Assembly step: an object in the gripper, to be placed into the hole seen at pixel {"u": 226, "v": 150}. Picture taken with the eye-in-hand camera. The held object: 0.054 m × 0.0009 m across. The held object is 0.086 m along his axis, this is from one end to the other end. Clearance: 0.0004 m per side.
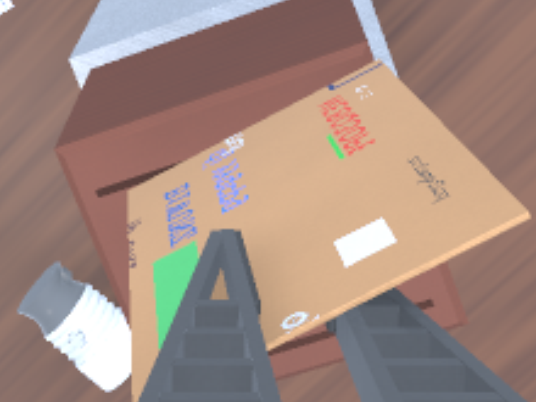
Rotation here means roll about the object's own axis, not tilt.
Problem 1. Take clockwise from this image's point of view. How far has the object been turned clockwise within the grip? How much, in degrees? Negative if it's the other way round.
-29

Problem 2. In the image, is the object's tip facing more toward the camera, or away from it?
Away

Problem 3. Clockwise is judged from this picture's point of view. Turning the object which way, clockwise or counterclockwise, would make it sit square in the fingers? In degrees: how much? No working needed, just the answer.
29 degrees clockwise

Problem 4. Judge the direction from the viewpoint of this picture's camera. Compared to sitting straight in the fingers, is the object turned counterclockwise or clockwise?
Counterclockwise
